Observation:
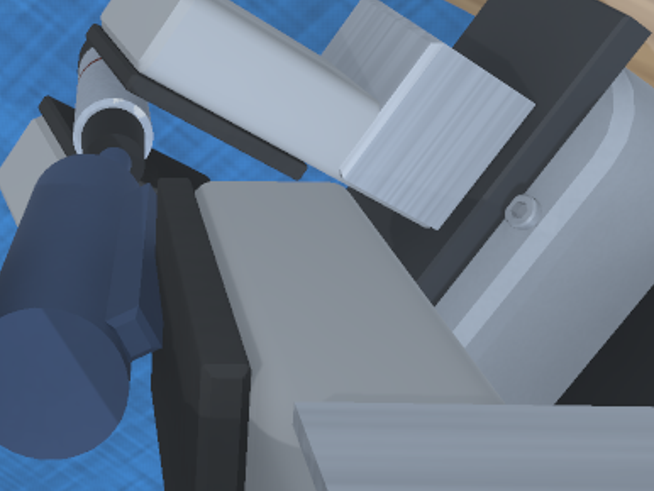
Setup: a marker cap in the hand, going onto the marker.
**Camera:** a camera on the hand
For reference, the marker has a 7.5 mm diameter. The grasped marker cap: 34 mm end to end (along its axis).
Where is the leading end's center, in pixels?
(87, 207)
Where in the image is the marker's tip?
(114, 182)
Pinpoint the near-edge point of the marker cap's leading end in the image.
(87, 152)
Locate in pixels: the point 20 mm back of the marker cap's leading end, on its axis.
(66, 294)
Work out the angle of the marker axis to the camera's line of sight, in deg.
18
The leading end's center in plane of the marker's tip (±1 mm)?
no
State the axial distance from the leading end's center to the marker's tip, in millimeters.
9.1
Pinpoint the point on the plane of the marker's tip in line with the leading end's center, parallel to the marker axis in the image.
(88, 178)
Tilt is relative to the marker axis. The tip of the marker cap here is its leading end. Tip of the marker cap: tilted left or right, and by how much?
Right by 4°
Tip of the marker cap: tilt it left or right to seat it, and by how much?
Left by 4°
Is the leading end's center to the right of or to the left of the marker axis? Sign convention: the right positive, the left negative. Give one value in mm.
-2.7
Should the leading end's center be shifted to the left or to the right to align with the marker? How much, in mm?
2.7 mm right
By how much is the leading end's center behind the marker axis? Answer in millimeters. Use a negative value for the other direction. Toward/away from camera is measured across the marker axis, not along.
-0.5
